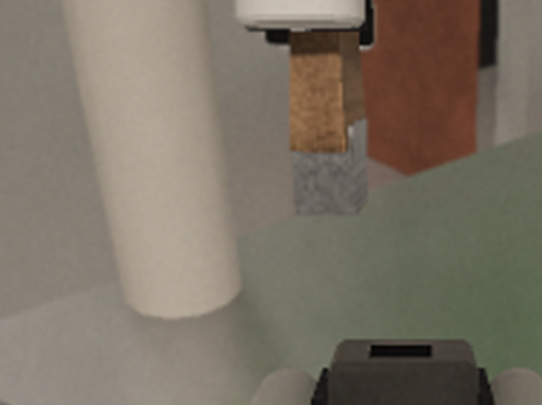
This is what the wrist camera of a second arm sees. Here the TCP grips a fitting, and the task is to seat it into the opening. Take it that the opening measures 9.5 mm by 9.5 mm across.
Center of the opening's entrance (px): (400, 350)
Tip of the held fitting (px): (332, 209)
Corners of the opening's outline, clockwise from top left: (371, 344), (431, 344), (432, 357), (368, 357)
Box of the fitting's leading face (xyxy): [297, 202, 366, 216]
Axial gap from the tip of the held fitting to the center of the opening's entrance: 21.6 mm
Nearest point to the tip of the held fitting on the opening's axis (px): (400, 207)
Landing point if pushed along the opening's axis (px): (335, 356)
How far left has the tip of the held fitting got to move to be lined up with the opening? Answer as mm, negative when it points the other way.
-9.9
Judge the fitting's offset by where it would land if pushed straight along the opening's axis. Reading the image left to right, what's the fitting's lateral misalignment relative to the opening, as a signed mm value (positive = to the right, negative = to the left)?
-9.9 mm
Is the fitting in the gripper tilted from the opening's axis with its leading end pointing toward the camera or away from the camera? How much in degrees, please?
Away, 8.8°
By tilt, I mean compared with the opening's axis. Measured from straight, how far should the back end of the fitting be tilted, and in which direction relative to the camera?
8.8°, away from the camera
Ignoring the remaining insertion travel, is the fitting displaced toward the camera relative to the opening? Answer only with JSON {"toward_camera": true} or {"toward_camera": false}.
{"toward_camera": true}
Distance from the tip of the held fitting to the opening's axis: 10.6 mm
